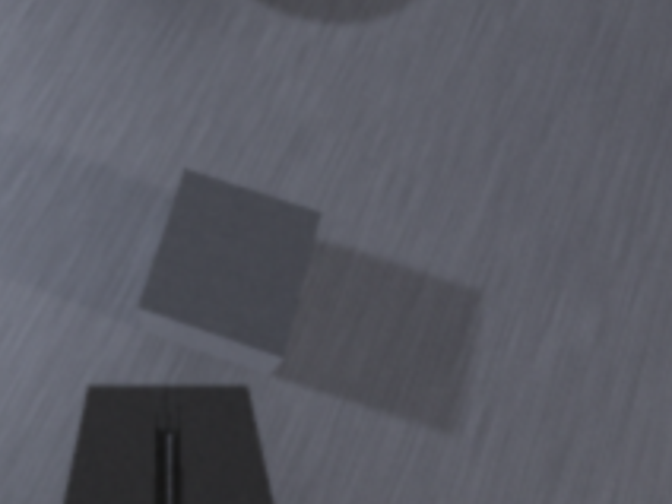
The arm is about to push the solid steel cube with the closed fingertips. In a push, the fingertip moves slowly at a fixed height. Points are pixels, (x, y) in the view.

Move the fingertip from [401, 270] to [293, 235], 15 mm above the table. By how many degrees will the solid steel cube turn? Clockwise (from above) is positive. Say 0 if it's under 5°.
-11

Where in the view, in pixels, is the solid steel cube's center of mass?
[227, 273]
